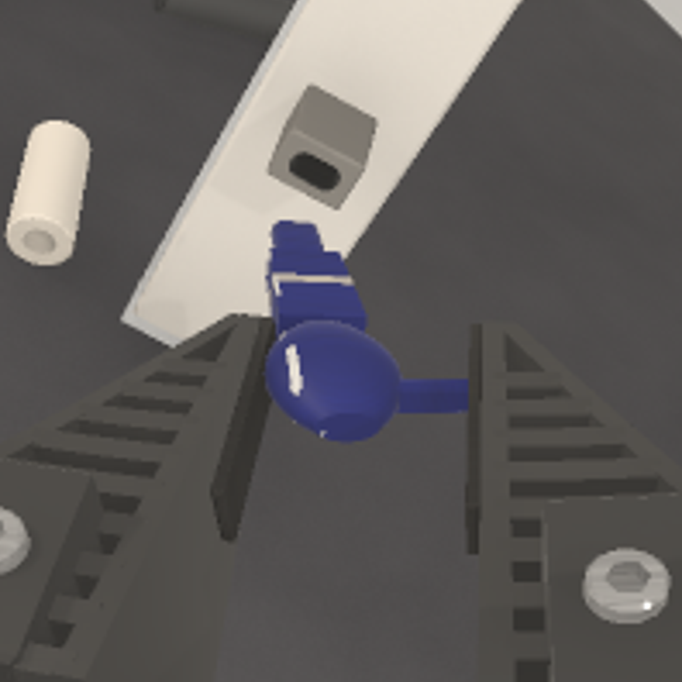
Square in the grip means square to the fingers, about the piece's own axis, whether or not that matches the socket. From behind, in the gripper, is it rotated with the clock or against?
with
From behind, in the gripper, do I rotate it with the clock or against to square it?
against
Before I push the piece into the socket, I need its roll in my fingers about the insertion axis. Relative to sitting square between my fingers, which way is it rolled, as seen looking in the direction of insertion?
Clockwise
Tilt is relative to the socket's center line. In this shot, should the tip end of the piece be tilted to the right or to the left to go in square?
It should be tilted to the right.
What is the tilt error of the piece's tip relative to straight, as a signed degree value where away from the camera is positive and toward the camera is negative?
+13°
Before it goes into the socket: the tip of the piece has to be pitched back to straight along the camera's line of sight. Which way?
Toward the lens
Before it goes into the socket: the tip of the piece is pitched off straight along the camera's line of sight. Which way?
Away from the lens
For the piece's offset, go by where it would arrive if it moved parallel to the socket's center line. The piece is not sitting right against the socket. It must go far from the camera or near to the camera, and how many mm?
Near to the camera, by 1 mm.
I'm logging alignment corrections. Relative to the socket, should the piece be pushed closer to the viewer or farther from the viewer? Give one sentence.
It should be pushed closer to the viewer.
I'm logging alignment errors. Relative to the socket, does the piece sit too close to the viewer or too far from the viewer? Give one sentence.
It sits too far from the viewer.
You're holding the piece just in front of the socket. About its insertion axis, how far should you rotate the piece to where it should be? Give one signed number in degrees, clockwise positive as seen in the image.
+19°
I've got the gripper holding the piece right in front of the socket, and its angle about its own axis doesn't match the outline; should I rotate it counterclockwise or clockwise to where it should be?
Rotate it 19° clockwise.
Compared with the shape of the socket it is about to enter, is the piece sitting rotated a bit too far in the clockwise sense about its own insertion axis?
No
